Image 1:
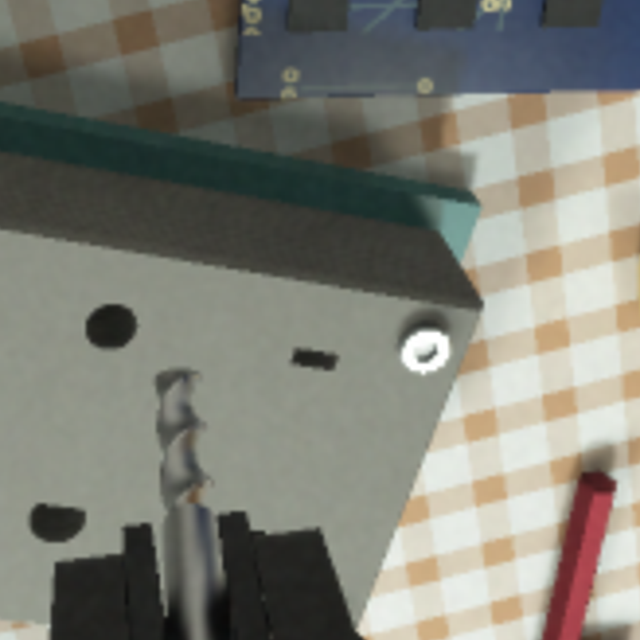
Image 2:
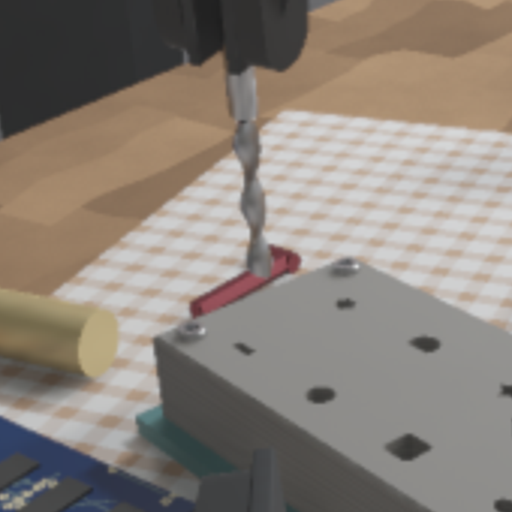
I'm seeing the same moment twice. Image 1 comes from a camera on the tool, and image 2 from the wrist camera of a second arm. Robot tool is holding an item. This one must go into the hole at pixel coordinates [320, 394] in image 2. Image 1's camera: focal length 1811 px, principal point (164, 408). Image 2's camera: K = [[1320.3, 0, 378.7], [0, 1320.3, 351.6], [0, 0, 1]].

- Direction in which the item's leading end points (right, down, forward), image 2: [0.02, 0.74, 0.67]
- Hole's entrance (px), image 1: (111, 327)
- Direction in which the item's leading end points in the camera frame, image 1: [-0.02, -0.39, 0.92]
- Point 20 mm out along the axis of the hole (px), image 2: (313, 291)
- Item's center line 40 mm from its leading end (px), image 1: (196, 604)
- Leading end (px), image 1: (178, 378)
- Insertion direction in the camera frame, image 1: [-0.15, -0.53, 0.84]
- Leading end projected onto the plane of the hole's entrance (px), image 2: (273, 417)
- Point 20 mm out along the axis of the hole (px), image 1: (138, 432)
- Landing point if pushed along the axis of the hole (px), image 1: (135, 238)
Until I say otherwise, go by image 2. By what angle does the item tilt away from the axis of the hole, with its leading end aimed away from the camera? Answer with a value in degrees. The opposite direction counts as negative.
11.6
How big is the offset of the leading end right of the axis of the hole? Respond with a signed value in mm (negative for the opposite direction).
-8.3
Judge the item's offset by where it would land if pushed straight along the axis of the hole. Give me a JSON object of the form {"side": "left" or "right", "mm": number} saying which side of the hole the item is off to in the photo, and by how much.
{"side": "left", "mm": 8.3}
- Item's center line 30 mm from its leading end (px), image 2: (242, 106)
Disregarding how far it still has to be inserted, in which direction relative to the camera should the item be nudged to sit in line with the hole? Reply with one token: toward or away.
away
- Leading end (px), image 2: (259, 272)
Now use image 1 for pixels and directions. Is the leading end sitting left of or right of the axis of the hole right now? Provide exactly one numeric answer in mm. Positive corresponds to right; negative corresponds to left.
4.8
